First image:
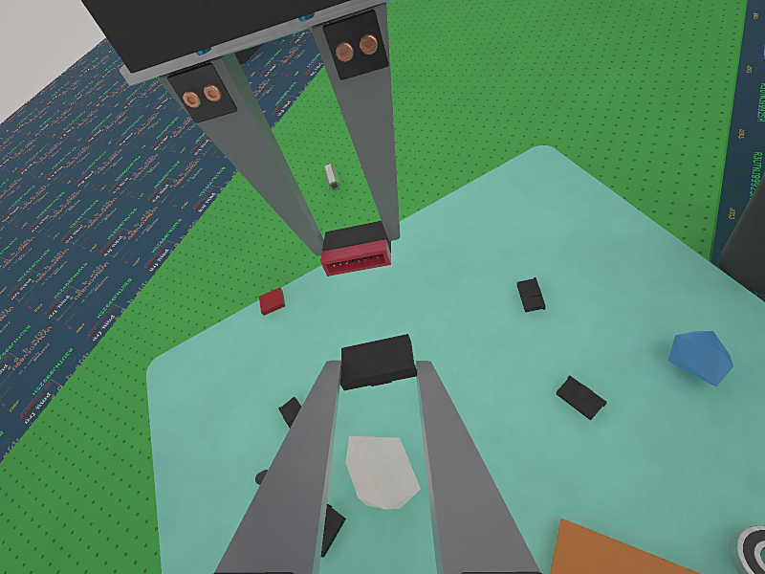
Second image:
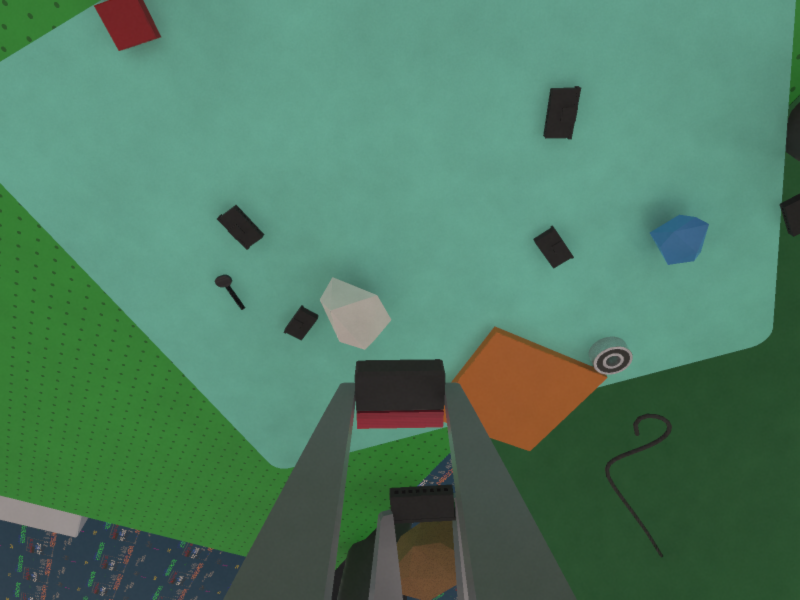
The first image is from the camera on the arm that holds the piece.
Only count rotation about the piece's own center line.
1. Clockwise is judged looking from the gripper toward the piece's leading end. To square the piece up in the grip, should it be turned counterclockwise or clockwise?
Clockwise
